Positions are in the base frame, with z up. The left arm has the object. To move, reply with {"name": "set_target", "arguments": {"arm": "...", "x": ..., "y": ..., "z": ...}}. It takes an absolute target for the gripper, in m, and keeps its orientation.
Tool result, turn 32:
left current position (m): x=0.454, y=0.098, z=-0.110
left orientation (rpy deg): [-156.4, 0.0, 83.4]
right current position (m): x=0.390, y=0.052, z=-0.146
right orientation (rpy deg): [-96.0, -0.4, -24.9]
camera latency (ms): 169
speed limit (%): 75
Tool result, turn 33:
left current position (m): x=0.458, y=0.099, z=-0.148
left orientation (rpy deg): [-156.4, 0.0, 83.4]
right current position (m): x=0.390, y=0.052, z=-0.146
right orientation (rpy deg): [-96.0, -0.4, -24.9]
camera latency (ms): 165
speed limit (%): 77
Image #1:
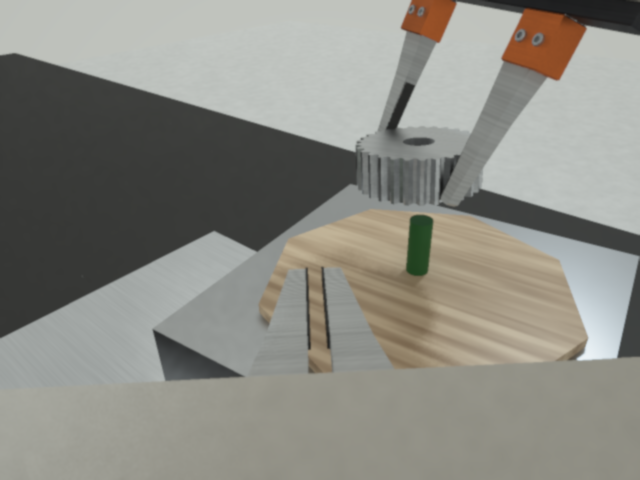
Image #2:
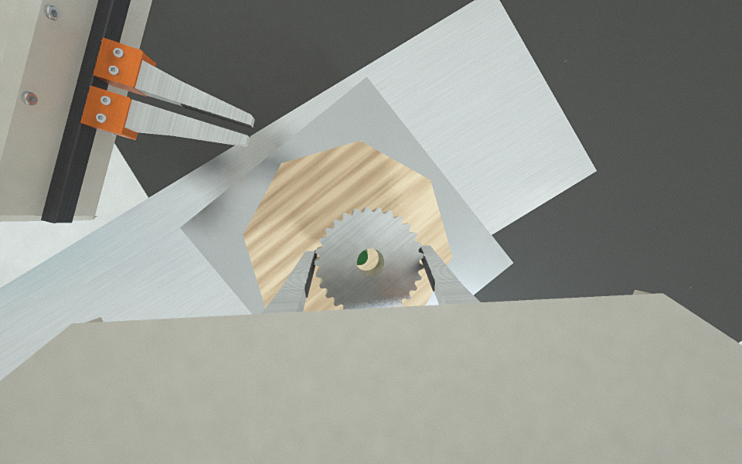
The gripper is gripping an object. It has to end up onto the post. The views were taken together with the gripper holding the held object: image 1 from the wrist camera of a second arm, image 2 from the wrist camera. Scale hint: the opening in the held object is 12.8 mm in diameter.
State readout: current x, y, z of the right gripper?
x=0.390, y=0.052, z=-0.146
